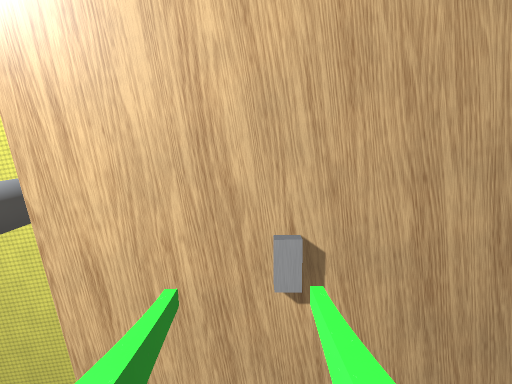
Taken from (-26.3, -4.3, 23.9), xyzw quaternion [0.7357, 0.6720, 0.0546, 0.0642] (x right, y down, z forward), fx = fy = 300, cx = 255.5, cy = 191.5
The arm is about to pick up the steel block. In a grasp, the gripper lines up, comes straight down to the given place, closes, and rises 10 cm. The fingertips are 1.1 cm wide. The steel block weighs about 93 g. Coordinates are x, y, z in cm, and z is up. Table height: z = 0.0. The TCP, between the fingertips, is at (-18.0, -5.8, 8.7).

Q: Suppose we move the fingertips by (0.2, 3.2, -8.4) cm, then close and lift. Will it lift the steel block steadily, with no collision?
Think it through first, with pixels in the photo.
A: Open fingertips: (244, 243) and (331, 241)
Their height above the table: 0.2 cm
Way in: clear.
The fingers overlap it by 1.0 cm from their tips.
Width at the pads: 2.1 cm
Once gripped, the pads press on it head-on.
Weight: about 93 g
Center of mass: (287, 263), 1.7 cm horizontally from the middle of where it's gripped
The pads can hold that.
Answer: Yes.

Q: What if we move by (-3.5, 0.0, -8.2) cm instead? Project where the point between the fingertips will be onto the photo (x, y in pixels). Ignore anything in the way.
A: (244, 202)

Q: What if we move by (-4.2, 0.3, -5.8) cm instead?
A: (246, 199)

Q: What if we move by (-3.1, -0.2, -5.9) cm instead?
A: (240, 215)

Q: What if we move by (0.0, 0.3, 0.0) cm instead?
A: (250, 295)
